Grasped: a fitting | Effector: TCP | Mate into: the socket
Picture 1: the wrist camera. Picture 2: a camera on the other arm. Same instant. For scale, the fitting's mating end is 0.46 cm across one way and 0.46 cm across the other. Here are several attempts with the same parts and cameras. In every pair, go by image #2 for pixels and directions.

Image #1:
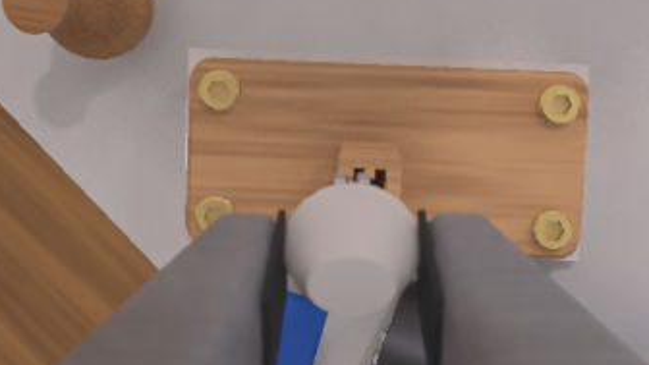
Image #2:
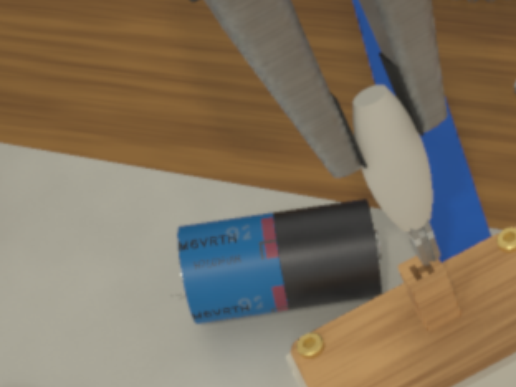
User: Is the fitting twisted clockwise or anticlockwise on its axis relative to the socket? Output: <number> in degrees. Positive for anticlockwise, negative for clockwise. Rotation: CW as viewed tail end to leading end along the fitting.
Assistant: 2
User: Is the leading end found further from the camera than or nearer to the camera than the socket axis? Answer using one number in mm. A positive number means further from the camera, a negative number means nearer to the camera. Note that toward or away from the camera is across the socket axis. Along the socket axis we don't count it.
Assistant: 0.5

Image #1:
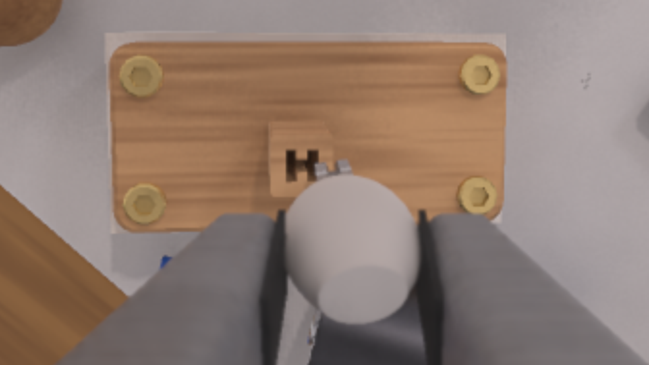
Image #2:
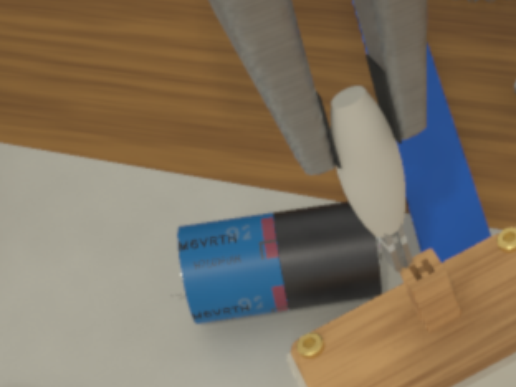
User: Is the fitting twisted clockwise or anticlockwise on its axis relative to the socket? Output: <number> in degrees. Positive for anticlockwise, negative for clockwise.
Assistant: 9

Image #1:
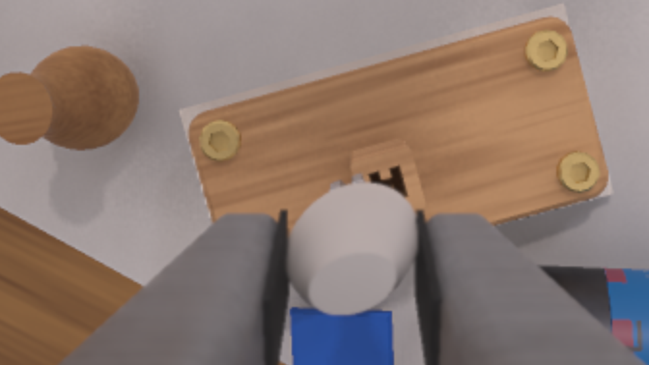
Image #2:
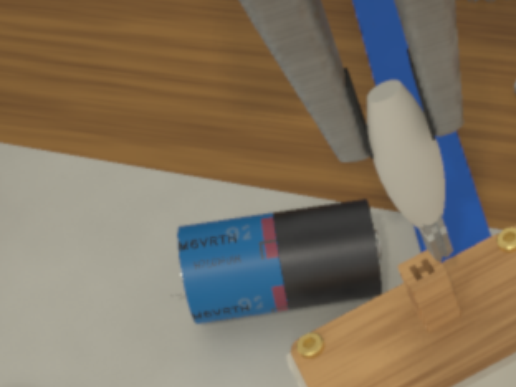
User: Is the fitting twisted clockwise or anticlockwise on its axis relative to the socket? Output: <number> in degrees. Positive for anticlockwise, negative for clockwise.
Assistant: 4

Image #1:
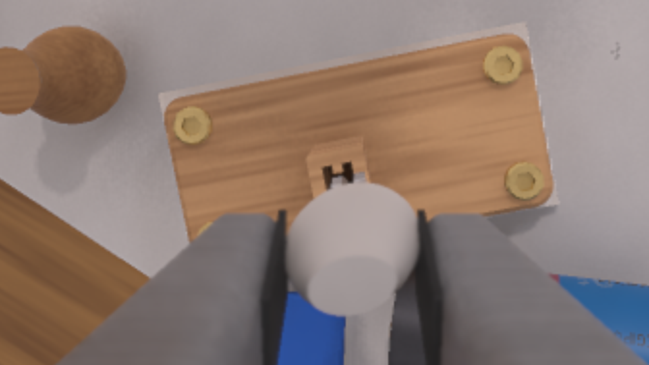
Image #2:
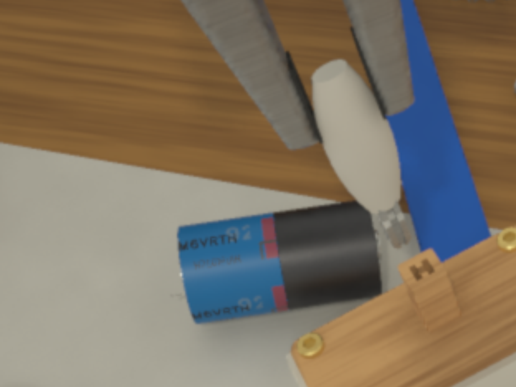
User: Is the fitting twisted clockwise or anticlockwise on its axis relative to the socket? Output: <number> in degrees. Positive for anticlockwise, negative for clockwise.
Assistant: 2
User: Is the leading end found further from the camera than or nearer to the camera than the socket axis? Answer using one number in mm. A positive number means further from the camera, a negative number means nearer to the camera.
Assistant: -0.3

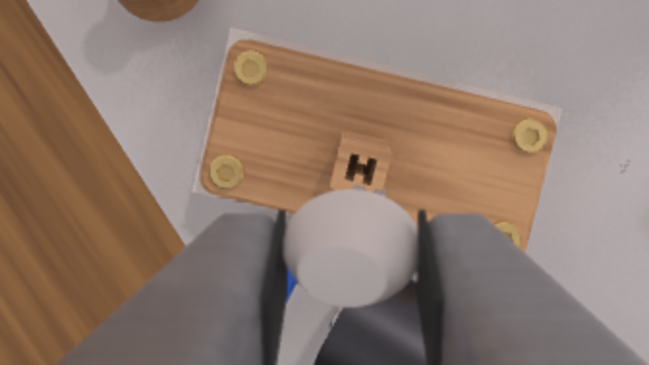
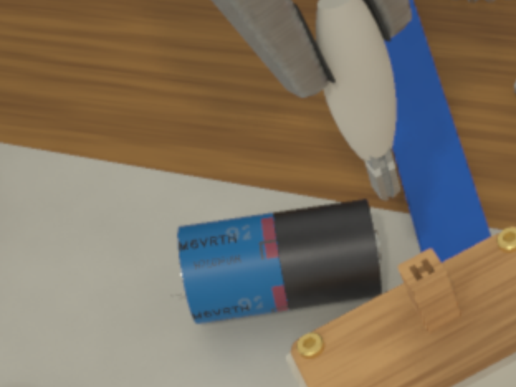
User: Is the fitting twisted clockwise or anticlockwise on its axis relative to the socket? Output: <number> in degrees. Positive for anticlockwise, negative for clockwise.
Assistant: 3
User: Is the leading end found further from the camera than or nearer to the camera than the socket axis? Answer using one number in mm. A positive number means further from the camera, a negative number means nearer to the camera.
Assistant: 0.9

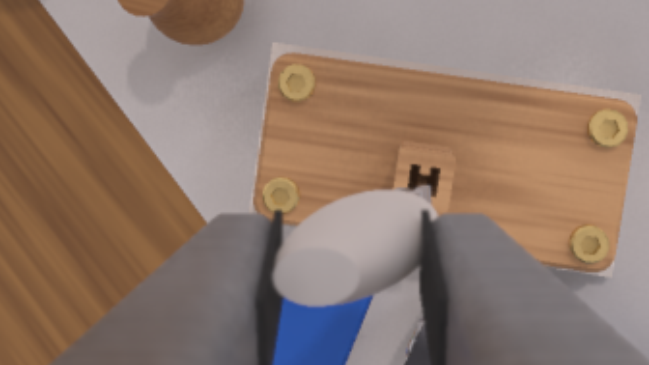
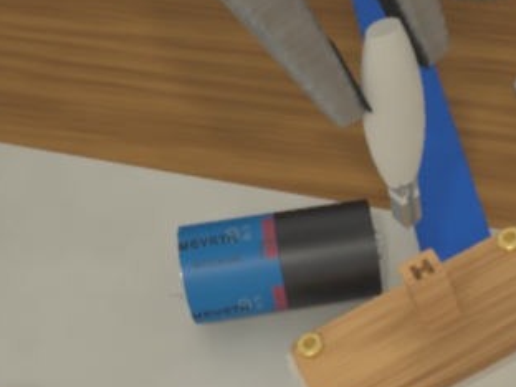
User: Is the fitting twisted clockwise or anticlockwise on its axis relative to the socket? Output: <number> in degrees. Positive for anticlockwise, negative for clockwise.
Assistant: 14
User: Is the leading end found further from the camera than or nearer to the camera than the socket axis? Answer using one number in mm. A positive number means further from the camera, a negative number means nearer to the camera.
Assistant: 1.3
